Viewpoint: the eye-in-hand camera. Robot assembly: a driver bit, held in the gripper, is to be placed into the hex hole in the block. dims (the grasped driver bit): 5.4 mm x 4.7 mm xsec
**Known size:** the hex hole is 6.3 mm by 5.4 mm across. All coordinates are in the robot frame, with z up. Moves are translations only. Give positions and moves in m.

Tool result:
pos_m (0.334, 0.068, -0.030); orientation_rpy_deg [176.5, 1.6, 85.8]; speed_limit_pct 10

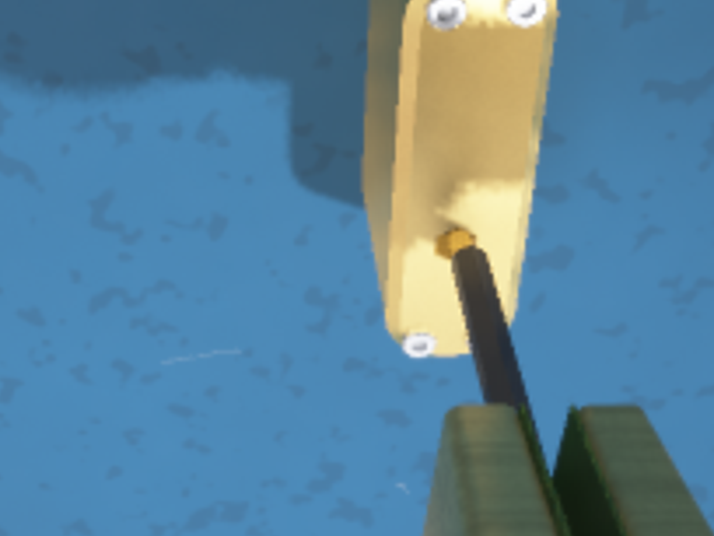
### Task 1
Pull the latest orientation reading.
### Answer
[176.5, 1.6, 85.8]
